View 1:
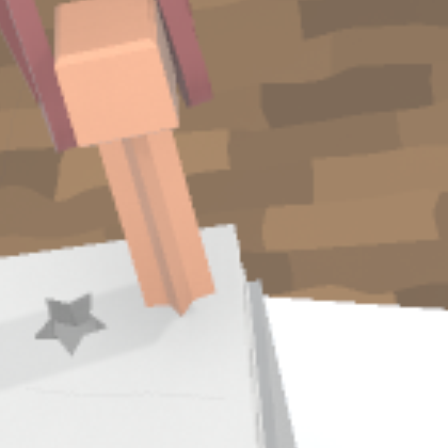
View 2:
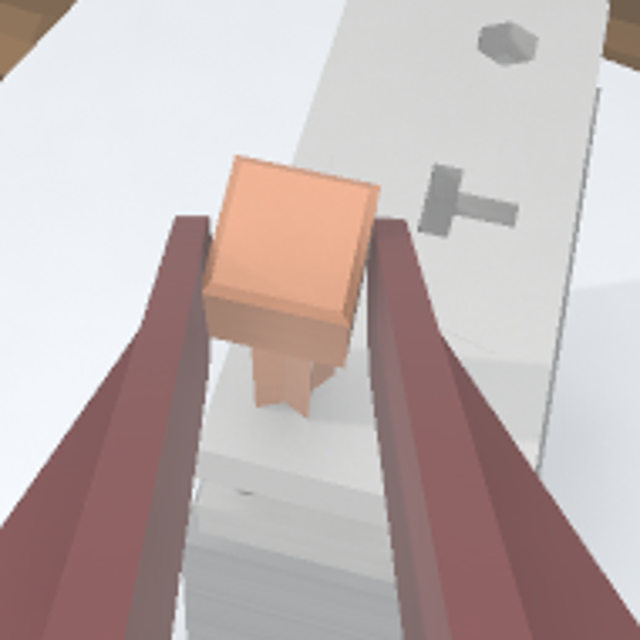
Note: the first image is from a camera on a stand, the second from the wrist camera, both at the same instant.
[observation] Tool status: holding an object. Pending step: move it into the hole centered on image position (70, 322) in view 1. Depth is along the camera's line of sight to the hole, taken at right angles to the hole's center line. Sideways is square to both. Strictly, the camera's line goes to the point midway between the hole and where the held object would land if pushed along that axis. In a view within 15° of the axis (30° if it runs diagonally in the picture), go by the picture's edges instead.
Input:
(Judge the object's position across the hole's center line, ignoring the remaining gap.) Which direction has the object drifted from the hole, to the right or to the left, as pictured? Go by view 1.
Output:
It has drifted to the right.
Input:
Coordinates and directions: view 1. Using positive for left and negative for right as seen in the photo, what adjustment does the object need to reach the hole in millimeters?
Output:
+18 mm
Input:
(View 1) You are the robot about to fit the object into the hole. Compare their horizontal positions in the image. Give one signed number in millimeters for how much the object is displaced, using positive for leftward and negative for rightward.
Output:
-18 mm
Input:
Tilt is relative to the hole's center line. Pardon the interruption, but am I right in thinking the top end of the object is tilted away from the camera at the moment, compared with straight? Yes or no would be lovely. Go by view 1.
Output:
Yes
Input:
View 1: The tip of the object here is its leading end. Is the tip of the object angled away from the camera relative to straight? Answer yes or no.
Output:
no
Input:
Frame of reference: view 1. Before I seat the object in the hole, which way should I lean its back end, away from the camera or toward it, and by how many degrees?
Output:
Toward the camera, by 18 degrees.
